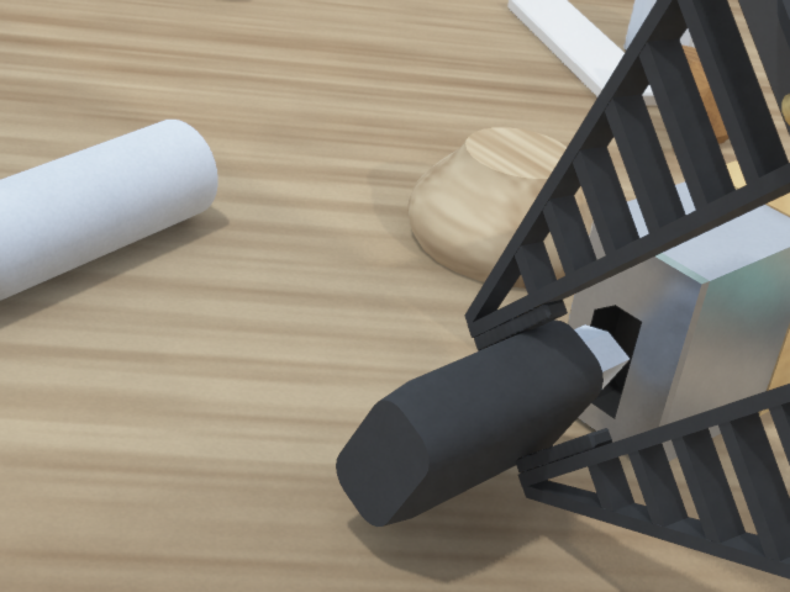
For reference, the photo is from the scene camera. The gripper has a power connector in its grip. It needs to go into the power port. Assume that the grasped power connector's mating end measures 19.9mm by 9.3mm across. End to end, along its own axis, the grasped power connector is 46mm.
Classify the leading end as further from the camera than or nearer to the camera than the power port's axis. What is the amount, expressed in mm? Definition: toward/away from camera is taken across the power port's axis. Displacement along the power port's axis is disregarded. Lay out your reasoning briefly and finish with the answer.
Leading end at (582, 370), power port at (606, 357)
Gap along the axis ≈ 10.2 mm
Pushed straight in, it lands at (621, 352)
Its miss has a component of 15.8 px nearer to the camera
Scale that way ≈ 4.26 px/mm
Offset = 15.8 / 4.26 = 3.7 mm
So: Nearer, 3.7 mm
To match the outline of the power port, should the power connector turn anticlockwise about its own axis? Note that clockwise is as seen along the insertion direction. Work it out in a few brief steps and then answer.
Across its leading end, its midline runs from (565, 348) to (599, 392)
Matched to the power port, that would run from (561, 356) to (603, 384)
So it's rolled about 23° clockwise
So: Yes
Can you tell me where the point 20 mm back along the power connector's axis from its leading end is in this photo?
(500, 408)
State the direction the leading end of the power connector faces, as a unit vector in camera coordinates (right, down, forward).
[0.73, -0.27, 0.63]
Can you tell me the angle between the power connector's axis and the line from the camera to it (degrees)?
45°
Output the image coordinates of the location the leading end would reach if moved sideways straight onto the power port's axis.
(567, 375)
